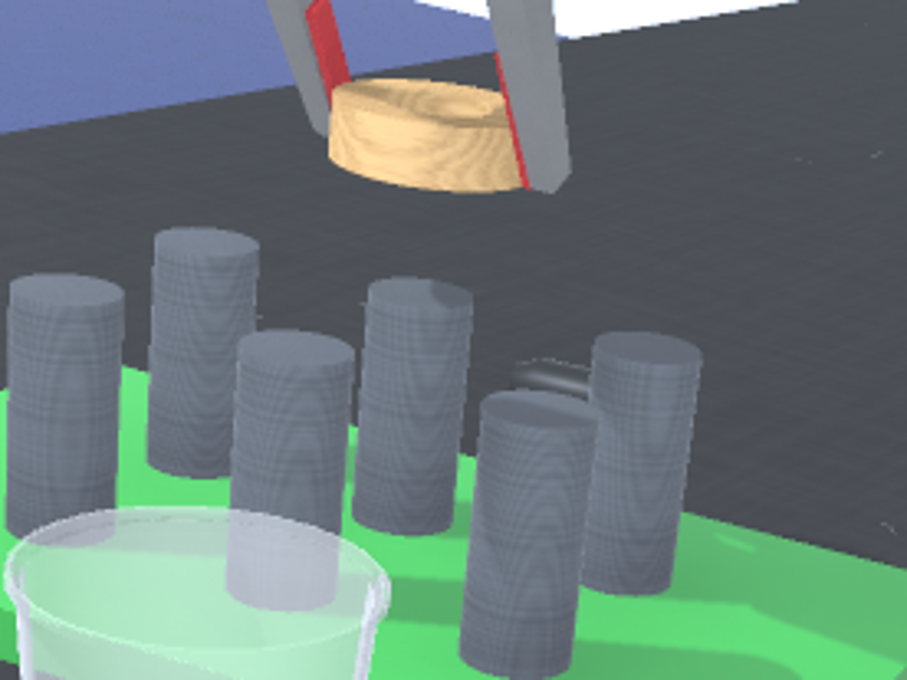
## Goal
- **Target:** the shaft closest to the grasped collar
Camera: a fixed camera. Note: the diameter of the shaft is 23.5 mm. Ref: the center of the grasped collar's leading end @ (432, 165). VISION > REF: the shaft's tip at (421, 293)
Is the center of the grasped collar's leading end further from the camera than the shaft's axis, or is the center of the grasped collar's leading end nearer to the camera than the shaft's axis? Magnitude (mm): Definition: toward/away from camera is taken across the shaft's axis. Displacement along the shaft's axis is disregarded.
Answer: Hard to tell from this view: probably between 3.0 mm nearer and 9.0 mm further. I'd look again from closer, or from another side.
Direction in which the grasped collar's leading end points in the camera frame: [-0.13, 0.90, 0.41]
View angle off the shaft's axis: 74.1 degrees
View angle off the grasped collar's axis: 76.9 degrees
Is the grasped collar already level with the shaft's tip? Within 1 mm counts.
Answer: No
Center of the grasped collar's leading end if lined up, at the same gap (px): (432, 165)
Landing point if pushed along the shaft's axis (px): (421, 293)
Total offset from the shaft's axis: 0.0 mm
